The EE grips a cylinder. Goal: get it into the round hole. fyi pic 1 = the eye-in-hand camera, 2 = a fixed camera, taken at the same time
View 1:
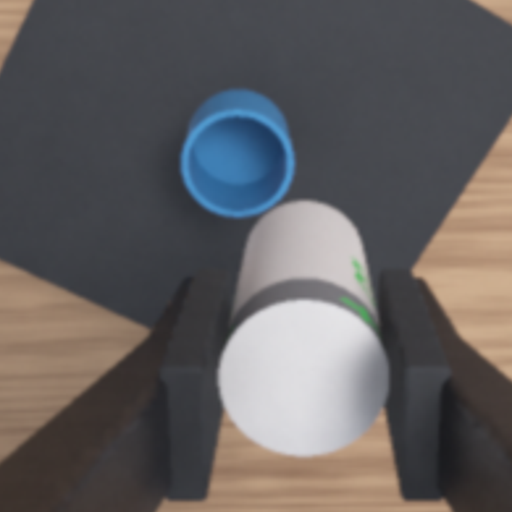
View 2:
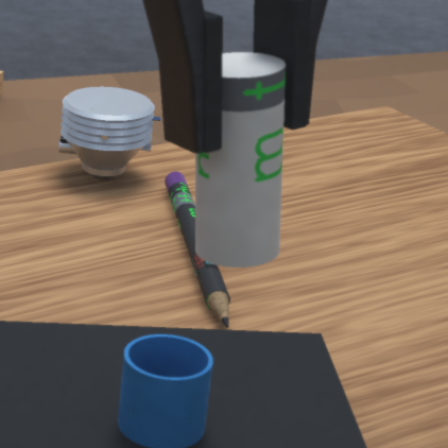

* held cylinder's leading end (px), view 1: (304, 257)
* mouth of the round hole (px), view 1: (238, 164)
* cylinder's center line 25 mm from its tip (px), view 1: (304, 298)
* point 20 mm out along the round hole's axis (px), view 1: (237, 187)
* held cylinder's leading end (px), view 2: (237, 249)
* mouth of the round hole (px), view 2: (168, 356)
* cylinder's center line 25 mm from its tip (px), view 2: (238, 174)
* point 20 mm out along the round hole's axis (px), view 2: (174, 302)
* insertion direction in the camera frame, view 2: [-0.04, 0.89, 0.45]
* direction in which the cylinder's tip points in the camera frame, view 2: [0.05, 0.91, 0.42]
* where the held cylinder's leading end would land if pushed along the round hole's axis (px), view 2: (223, 361)
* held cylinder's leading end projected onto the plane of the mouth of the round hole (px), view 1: (293, 199)
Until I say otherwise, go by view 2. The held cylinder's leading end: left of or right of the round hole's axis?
right
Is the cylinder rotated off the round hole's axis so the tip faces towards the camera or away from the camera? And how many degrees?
1 degree towards
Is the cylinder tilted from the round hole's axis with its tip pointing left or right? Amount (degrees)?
6 degrees right
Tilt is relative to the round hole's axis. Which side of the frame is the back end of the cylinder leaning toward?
Left
